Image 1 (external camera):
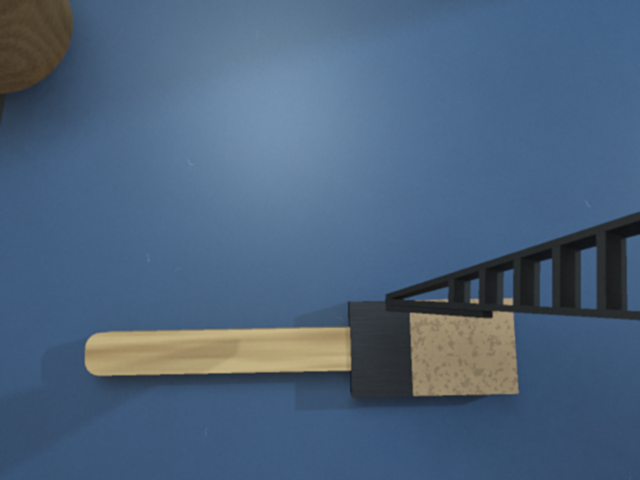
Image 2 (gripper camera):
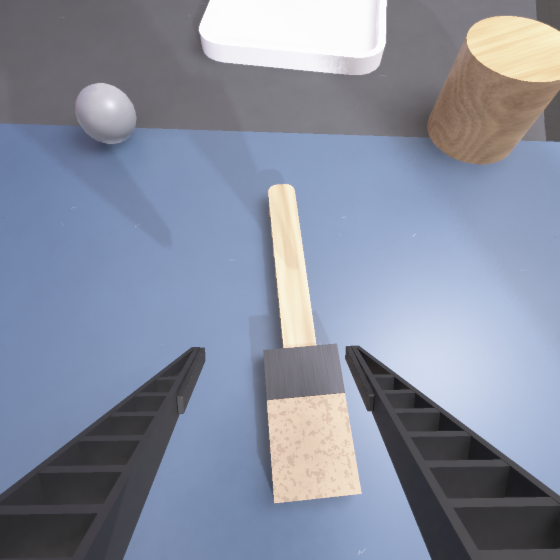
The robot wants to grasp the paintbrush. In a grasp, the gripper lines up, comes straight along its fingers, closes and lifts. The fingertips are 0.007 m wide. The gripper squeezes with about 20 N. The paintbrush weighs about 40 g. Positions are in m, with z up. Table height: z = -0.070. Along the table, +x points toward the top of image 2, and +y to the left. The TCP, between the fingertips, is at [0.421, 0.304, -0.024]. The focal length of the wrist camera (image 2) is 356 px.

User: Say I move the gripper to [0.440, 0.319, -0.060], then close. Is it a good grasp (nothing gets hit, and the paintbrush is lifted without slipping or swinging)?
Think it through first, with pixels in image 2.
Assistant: Open fingertips: [194, 337] and [305, 336]
Their height above the table: 0.010 m
Way in: a finger hits the paintbrush at [310, 346].
Answer: No

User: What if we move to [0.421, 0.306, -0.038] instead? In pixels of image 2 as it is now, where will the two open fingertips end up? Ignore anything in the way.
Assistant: [207, 361] and [336, 360]

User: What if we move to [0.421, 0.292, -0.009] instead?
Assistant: [229, 344] and [382, 342]

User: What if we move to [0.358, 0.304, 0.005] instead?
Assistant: [168, 541] and [379, 537]

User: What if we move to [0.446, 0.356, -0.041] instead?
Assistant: [116, 315] and [236, 314]
